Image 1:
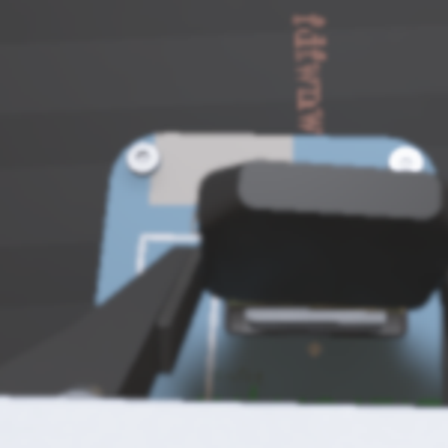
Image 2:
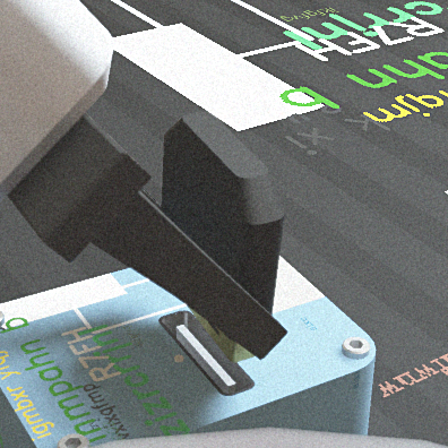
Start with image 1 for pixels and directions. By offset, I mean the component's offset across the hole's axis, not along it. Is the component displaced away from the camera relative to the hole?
Yes

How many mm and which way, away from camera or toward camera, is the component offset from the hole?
1.3 mm away from the camera.

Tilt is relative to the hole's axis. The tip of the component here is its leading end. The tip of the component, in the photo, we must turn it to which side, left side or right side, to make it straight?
right

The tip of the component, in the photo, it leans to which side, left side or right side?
left
